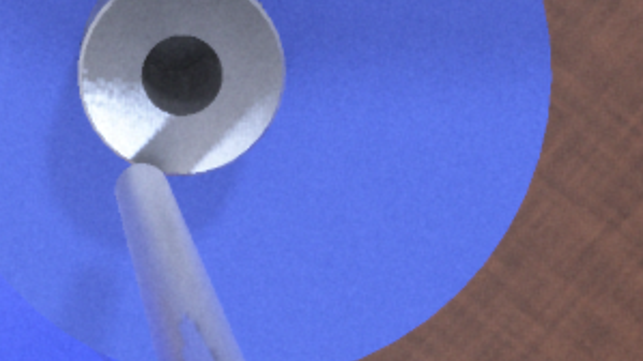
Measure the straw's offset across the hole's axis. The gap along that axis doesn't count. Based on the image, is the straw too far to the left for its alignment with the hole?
Yes
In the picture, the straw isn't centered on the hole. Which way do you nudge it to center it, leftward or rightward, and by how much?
Rightward, 4.1 mm
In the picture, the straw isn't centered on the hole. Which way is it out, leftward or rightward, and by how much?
Leftward, 4.1 mm
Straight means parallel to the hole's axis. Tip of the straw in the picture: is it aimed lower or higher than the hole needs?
lower
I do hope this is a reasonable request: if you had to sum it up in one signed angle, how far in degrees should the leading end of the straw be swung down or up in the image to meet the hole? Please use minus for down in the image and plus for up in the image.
+2.5°
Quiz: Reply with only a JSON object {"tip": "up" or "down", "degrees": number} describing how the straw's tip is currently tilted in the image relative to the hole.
{"tip": "down", "degrees": 2.5}
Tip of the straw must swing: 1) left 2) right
2
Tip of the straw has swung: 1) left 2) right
1
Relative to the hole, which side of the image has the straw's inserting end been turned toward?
Left
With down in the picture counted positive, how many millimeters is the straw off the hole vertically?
11.3 mm
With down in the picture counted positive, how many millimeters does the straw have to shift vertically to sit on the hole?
-11.3 mm
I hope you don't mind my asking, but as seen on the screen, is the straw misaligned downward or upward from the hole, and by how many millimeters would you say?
Downward, 11.3 mm
